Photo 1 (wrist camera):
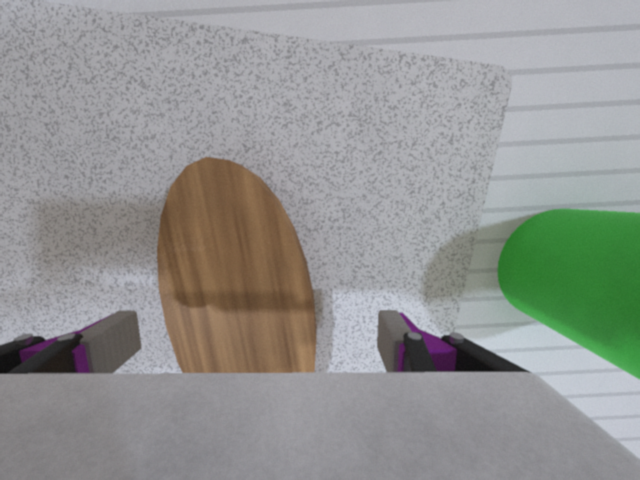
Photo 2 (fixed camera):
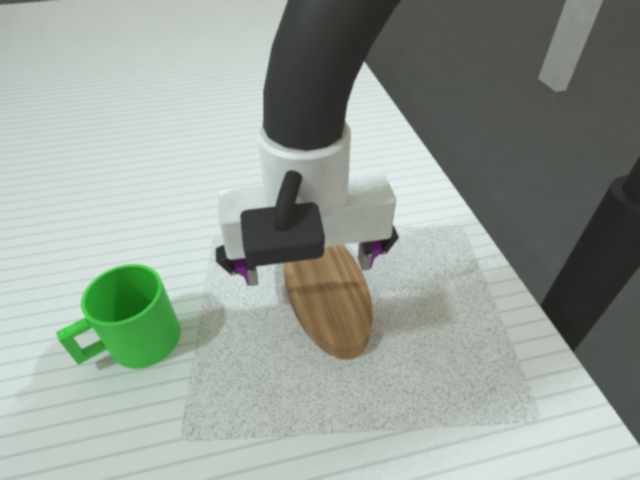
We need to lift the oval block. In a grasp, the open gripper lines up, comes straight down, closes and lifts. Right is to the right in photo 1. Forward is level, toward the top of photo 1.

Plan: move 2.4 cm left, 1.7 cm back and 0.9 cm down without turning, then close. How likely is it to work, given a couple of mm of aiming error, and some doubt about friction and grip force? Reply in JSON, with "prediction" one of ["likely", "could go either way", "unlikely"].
{"prediction": "unlikely"}

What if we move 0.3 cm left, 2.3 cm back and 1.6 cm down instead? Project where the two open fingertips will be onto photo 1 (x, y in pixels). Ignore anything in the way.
(161, 354) and (364, 353)

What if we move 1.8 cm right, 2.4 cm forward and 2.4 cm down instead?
(200, 265) and (402, 265)

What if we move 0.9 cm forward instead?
(137, 311) and (378, 310)

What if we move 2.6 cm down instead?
(172, 305) and (366, 305)
